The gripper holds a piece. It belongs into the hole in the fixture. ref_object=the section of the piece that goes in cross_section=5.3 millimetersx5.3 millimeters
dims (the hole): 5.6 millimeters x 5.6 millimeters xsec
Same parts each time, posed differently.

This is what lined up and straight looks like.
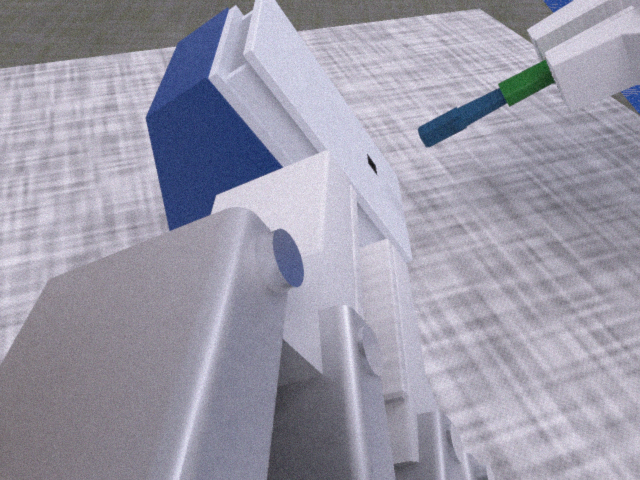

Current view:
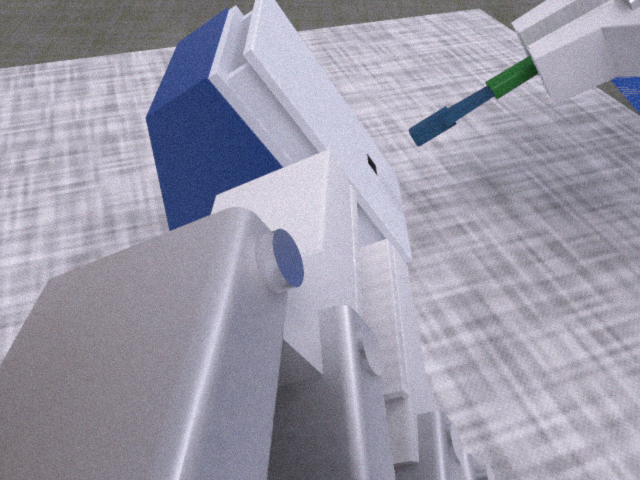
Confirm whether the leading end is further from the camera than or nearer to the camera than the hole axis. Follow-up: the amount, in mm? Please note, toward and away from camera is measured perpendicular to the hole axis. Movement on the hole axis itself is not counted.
0.8 mm nearer
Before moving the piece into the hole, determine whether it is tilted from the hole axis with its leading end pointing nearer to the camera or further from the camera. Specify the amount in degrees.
5° nearer
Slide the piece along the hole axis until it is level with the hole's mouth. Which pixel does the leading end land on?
(369, 161)

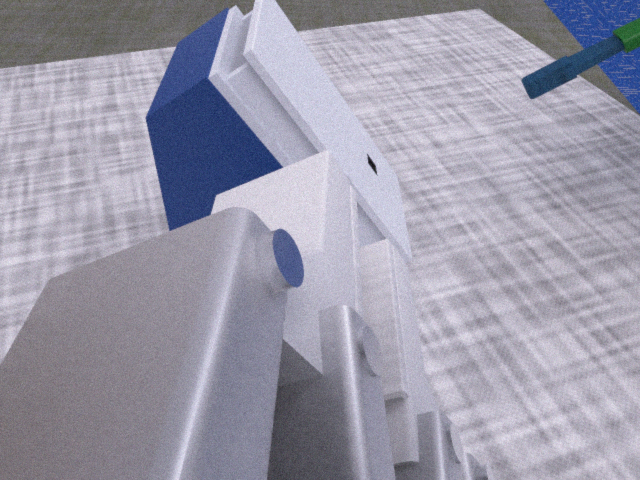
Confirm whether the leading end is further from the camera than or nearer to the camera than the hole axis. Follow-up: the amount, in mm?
1.3 mm further
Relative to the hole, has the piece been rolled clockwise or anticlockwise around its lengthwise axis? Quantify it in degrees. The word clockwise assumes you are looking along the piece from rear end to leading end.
5° clockwise
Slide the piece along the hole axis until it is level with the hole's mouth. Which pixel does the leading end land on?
(375, 168)

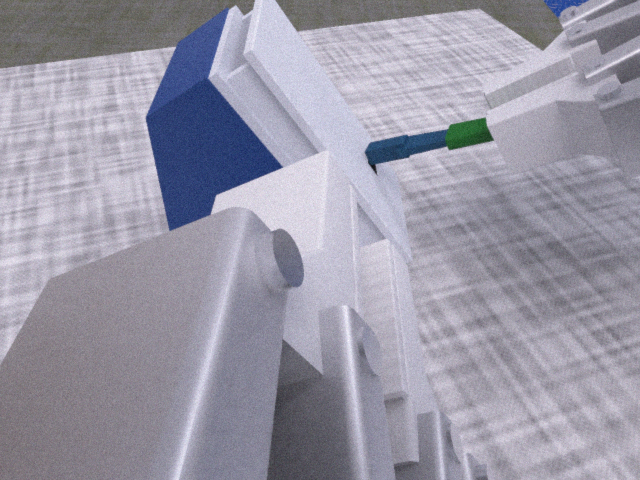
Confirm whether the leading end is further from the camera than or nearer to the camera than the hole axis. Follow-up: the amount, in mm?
2.2 mm nearer
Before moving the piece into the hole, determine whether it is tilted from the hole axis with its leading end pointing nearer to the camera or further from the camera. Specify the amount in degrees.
14° further
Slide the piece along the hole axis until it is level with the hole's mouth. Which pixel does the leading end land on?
(365, 155)

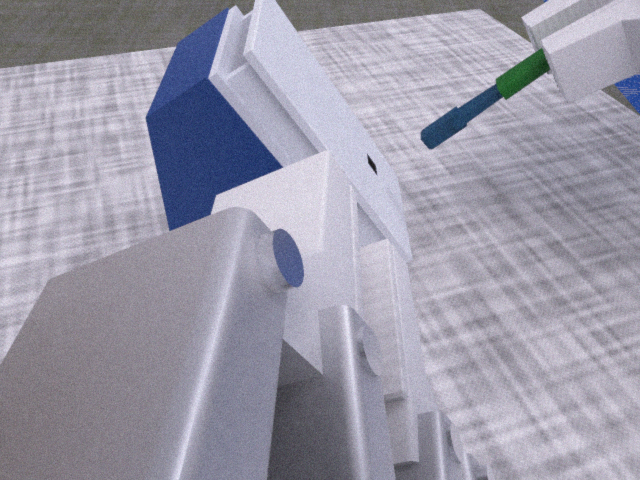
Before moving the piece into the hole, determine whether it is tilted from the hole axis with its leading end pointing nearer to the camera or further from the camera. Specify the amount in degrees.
9° further
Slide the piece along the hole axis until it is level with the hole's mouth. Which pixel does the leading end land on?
(373, 167)

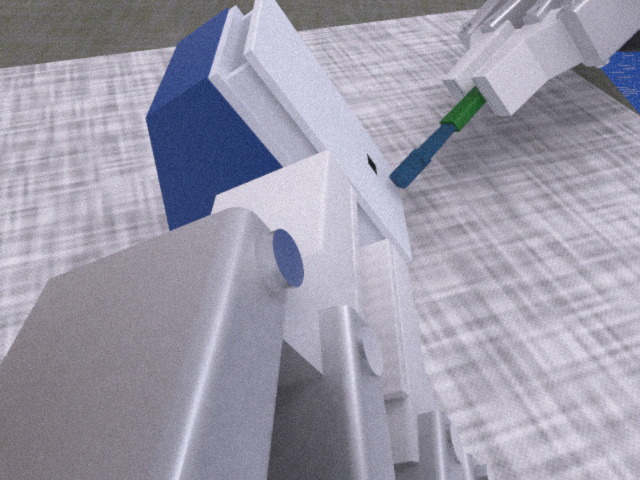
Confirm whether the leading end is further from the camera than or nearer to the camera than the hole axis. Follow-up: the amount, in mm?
5.6 mm further
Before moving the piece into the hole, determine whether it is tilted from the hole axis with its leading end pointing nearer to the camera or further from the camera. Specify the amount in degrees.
29° nearer
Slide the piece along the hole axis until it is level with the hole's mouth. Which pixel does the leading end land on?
(388, 187)

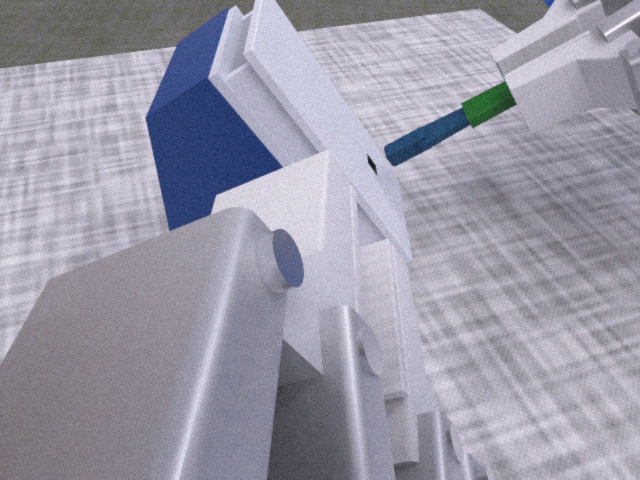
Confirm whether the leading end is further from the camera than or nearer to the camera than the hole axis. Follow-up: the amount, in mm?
2.2 mm nearer
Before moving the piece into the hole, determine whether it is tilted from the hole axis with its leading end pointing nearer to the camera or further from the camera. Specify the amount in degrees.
0°
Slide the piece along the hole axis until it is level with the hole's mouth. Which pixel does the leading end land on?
(371, 166)

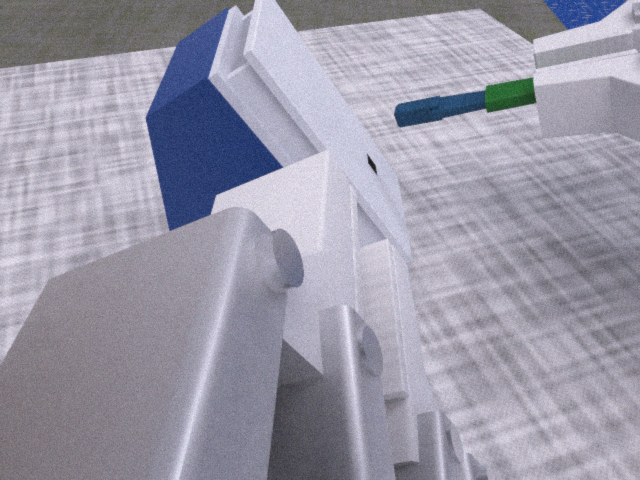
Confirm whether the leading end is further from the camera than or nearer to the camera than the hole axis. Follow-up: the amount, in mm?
4.7 mm nearer
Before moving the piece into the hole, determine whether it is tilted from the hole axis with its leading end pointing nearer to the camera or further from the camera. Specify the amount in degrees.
8° further
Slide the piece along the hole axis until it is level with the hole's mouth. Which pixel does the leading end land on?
(355, 139)
